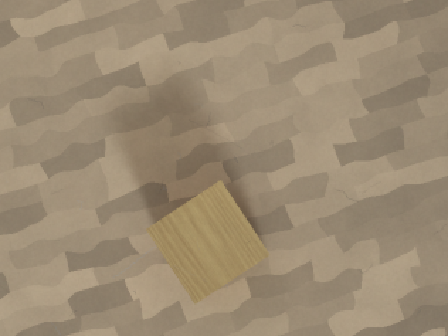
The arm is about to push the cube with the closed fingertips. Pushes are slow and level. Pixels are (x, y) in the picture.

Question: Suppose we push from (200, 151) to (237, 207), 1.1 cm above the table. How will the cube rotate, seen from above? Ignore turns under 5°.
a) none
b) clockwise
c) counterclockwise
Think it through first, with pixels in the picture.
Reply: In the picture, it goes mostly down.
The center of mass is at (209, 241).
The push's line passes right of the center of mass.
Pushing down, right of the center of mass, turns it clockwise.
Answer: b
